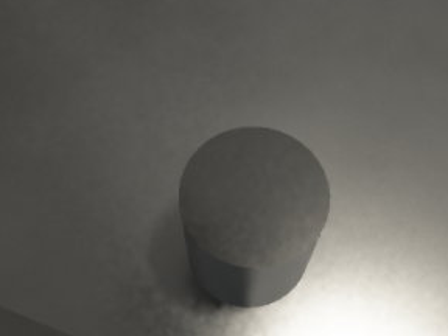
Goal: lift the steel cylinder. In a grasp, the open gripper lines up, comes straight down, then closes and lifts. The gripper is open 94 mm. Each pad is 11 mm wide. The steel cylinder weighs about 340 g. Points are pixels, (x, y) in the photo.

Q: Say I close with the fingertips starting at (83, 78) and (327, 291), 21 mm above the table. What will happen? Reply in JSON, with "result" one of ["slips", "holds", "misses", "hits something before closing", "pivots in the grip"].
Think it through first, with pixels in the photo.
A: Way in: clear.
The fingers overlap it by 20 mm from their tips.
Width at the pads: 35 mm
Once gripped, the pads press on it head-on.
Weight: about 340 g
Center of mass: (251, 222), 1 mm horizontally from the middle of where it's gripped
The pads can hold that.
Answer: {"result": "holds"}
